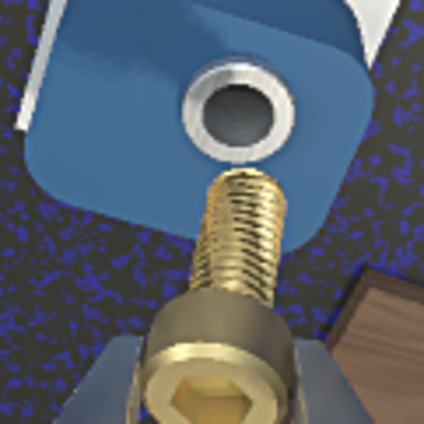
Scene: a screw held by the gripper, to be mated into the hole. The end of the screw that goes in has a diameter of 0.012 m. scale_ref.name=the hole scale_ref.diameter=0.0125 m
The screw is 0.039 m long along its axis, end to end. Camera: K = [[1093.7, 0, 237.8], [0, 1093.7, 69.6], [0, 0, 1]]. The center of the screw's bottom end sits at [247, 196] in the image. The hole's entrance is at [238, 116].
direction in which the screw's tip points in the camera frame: [0.12, -0.56, 0.82]
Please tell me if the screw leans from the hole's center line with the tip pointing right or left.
right
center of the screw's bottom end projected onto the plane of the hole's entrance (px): [247, 119]
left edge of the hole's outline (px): [201, 115]
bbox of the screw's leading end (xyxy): [209, 166, 285, 225]
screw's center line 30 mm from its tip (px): [220, 349]
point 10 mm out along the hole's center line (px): [237, 147]
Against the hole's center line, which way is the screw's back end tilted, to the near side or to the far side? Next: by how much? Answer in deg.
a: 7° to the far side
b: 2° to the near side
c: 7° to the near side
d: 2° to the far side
a
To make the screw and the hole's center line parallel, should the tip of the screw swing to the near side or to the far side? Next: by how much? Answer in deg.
far side, 7°
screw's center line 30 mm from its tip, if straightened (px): [246, 330]
